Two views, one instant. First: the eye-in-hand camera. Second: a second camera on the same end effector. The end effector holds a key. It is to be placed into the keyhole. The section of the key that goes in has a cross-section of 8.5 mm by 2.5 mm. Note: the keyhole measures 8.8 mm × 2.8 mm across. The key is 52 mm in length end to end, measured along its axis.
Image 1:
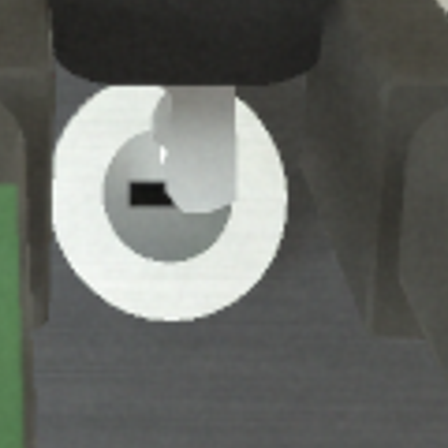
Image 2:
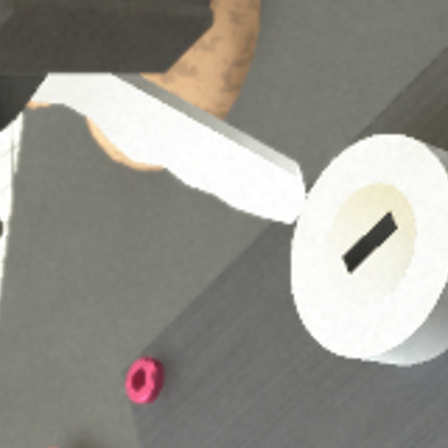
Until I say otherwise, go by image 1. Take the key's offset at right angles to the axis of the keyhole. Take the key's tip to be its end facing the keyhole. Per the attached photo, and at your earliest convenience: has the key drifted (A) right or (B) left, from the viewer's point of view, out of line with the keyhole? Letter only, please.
A
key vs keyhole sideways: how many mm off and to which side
1.9 mm, right
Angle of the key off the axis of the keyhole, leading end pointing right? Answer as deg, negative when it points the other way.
5.1
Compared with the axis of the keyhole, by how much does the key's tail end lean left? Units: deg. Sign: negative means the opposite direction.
5.1
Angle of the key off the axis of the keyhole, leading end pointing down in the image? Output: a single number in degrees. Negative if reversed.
26.3
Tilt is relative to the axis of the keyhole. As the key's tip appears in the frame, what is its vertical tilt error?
Tip tilted down
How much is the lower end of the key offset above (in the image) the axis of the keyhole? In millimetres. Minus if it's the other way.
0.2
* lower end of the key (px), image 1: (195, 201)
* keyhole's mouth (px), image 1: (167, 194)
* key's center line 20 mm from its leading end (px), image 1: (190, 115)
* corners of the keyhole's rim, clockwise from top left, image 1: (127, 181), (206, 181), (207, 207), (128, 207)
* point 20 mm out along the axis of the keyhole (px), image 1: (182, 207)
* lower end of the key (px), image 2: (298, 209)
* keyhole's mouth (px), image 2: (369, 242)
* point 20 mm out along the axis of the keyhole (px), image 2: (238, 208)
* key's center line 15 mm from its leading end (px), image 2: (176, 142)
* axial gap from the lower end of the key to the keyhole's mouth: 13.0 mm
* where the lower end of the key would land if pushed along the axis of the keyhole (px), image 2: (379, 231)
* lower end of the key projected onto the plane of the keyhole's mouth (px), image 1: (184, 192)
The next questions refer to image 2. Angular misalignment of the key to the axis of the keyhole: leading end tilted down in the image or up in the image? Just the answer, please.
down
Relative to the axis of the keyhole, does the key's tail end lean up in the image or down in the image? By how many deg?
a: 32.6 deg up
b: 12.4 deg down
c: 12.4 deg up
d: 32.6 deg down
c
